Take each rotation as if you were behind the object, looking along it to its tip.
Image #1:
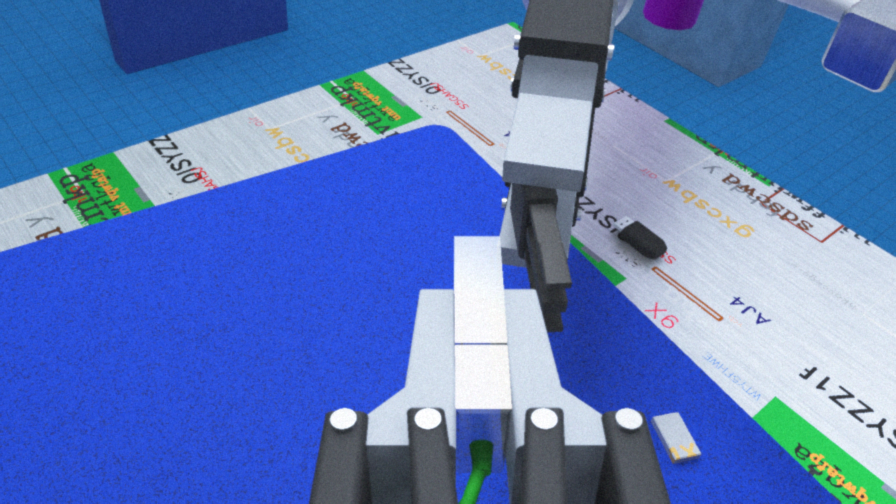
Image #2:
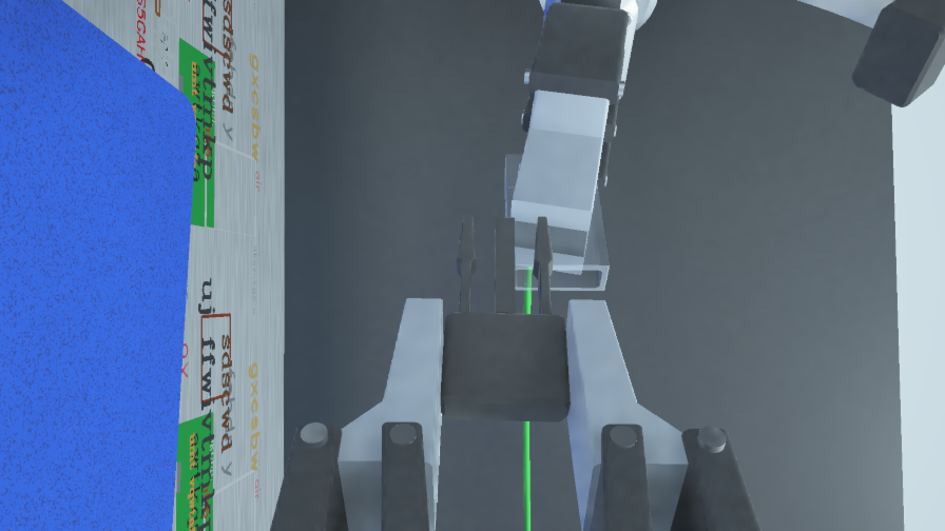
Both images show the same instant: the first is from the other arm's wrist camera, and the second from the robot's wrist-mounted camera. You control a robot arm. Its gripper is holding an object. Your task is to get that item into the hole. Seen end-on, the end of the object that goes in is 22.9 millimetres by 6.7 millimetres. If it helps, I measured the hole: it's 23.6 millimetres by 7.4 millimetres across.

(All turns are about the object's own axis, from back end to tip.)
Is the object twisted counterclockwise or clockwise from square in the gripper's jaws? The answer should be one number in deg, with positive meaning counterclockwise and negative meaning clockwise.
0
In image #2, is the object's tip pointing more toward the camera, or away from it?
Away
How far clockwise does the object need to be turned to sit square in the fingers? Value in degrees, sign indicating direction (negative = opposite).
0
